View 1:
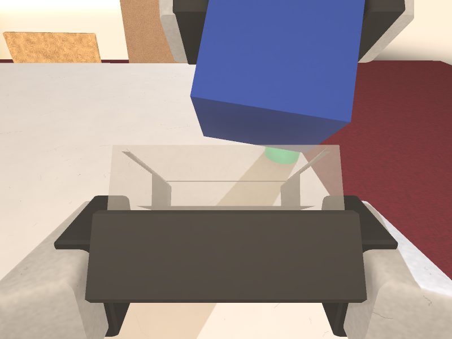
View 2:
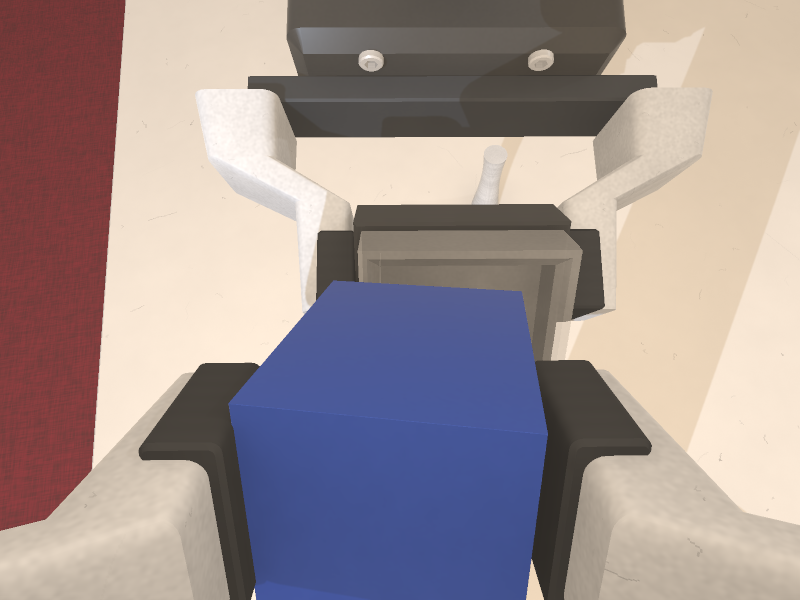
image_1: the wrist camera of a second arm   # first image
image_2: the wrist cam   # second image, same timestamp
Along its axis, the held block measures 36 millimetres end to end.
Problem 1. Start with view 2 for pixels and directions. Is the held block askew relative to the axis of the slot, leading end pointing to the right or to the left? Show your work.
Leading end at [423, 368]
30 mm back along its center line: [391, 501]
If it were straight, that would be at [437, 518]
The difference has a component of 41.3 px to the left
At about 8.96 px/mm, that's 41.3 / 8.96 = 4.6 mm
Its back end leans asin(4.6 / 30) = 9° that way, so its leading end points to the right
So: Right
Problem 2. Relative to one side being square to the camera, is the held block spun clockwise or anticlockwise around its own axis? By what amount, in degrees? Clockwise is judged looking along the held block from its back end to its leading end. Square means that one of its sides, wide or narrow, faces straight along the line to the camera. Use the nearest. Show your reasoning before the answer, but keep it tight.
Across its leading end, its midline runs from [337, 362] to [513, 376]
Square to the camera, that would run from [338, 347] to [510, 390]
So it's rolled about 11° anticlockwise
So: 11° anticlockwise
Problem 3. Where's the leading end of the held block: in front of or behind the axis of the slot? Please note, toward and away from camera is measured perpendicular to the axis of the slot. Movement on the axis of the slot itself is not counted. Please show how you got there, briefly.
View 2: leading end at [423, 368], slot at [464, 347]
View 1: leading end at [260, 130], slot at [225, 168]
Let g be the gap along the axis, d the offset away from view 2's camera, and s the offset to the right in view 2
s ≈ -7.6 mm
In view 2 it looks 1.9 mm out along the axis: 0.53 g + 0.85 d + 0.07 s = 1.9
In view 1 it looks 8.7 mm out along the axis: 0.98 g - 0.2 d + 0.04 s = 8.7
Solving: g = 8.7 mm, d = -2.5 mm
So: In front
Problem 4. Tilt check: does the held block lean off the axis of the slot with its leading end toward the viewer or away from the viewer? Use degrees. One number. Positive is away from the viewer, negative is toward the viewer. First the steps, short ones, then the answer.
Leading end at [423, 368]
30 mm back along its center line: [391, 501]
If it were straight, that would be at [437, 518]
The difference has a component of 19.9 px toward the viewer
At about 6.56 px/mm, that's 19.9 / 6.56 = 3.0 mm
Its back end leans asin(3.0 / 30) = 6° that way, so its leading end points away from the viewer
So: 6
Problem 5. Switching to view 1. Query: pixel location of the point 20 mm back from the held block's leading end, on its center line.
[273, 50]
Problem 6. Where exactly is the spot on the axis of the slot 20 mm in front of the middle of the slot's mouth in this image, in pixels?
[225, 87]
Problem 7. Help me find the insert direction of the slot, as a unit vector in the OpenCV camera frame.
[0.00, 0.98, -0.20]
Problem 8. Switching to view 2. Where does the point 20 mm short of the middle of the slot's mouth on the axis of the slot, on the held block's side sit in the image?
[481, 418]
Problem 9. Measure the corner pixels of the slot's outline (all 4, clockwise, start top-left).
[379, 270], [559, 269], [538, 414], [382, 415]
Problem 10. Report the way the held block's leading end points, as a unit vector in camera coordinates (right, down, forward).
[0.16, -0.36, 0.92]
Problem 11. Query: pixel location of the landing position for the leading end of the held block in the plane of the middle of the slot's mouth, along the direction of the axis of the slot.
[420, 342]
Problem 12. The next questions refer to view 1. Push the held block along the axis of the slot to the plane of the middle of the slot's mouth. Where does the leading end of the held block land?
[261, 167]
